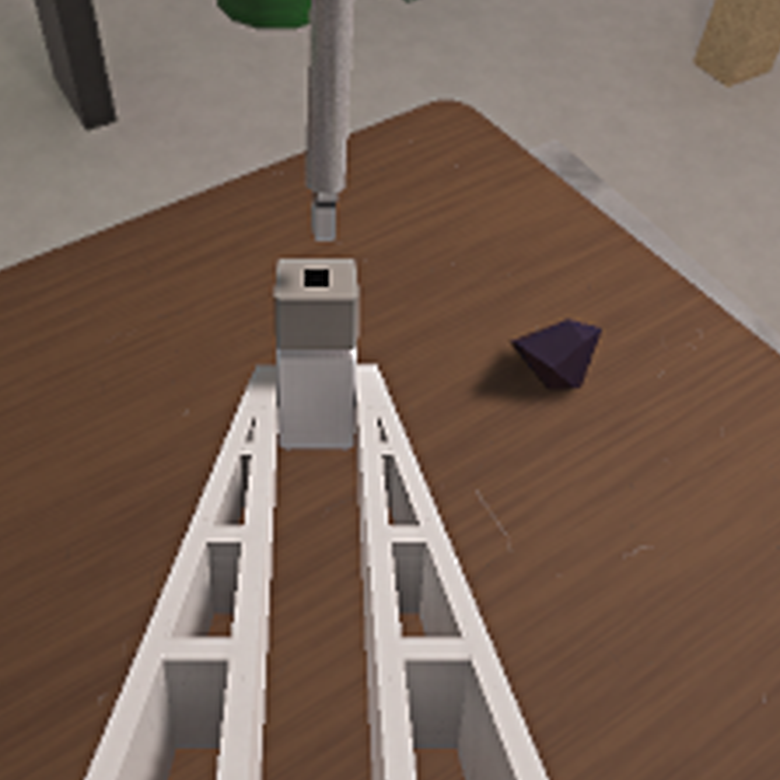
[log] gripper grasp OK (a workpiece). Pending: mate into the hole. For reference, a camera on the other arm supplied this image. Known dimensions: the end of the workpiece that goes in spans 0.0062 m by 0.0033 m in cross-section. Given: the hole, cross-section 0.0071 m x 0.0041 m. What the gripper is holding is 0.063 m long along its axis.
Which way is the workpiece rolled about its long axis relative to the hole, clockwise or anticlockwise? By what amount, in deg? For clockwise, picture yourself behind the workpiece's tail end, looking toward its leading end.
Unclear from this view: somewhere between 8° clockwise and 38° anticlockwise. I'd look again from closer, or from another side.
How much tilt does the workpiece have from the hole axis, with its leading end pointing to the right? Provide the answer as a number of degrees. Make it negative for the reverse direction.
-2
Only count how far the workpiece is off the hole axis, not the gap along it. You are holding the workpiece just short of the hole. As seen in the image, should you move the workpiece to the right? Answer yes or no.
No
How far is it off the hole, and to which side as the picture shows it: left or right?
1.1 mm to the right
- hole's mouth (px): (316, 277)
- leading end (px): (322, 234)
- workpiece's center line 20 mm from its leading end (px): (327, 118)
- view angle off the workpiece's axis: 70°
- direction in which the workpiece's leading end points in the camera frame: [-0.04, 0.89, 0.46]
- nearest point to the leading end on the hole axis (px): (316, 231)
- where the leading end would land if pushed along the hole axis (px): (322, 281)
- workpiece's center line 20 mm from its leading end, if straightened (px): (323, 119)
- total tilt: 2°
